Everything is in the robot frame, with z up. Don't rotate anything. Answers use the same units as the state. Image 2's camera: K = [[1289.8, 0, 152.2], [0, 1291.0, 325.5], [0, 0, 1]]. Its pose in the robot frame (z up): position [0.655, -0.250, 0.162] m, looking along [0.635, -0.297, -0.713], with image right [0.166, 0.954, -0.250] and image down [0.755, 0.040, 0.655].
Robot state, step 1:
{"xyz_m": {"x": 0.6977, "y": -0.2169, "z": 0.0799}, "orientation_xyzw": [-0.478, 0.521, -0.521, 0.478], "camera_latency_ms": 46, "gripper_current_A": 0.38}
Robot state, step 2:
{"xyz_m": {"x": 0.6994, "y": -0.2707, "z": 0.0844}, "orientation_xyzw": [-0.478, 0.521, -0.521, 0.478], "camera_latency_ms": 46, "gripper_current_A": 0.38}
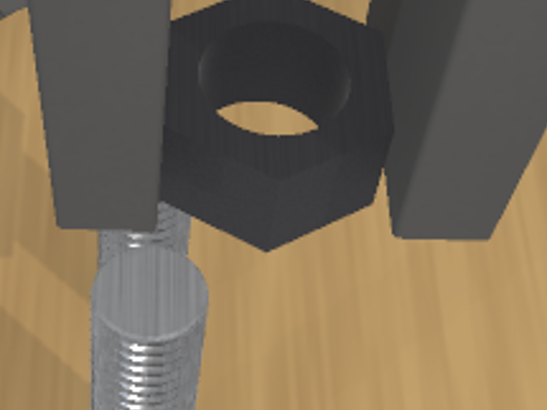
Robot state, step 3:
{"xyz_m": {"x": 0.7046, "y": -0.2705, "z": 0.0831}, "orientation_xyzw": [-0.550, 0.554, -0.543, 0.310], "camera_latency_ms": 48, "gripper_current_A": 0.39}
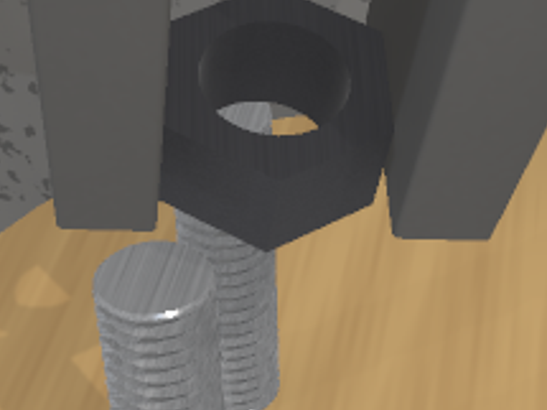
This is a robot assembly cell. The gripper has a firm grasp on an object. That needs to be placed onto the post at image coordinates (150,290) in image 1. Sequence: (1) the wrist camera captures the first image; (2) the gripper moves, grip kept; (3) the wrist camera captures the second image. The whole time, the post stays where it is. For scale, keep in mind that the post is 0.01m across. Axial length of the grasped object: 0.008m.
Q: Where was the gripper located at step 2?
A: {"x": 0.6994, "y": -0.2707, "z": 0.0844}
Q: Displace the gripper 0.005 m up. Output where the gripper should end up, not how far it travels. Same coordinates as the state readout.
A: {"x": 0.7046, "y": -0.2705, "z": 0.0881}
